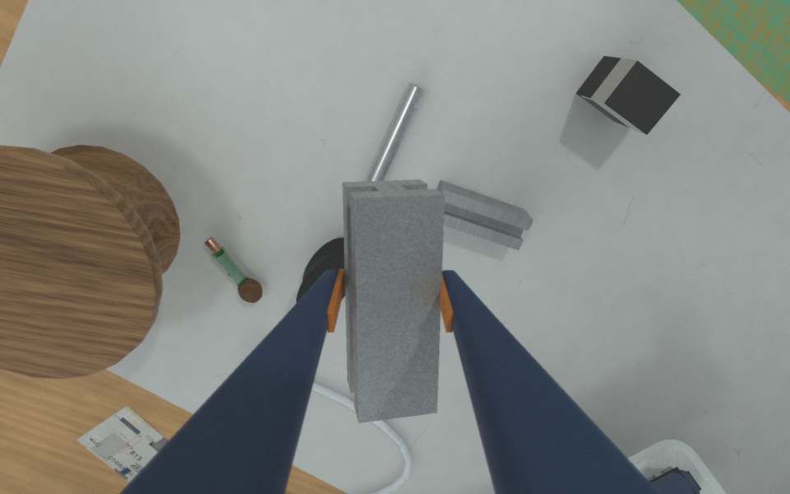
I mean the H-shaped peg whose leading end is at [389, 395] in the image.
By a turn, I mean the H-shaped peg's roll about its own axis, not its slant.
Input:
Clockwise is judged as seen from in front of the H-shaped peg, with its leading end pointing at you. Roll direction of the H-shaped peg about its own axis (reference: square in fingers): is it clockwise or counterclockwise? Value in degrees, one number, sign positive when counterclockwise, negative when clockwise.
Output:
-12
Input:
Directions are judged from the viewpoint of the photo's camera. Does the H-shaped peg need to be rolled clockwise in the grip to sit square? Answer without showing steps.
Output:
Yes
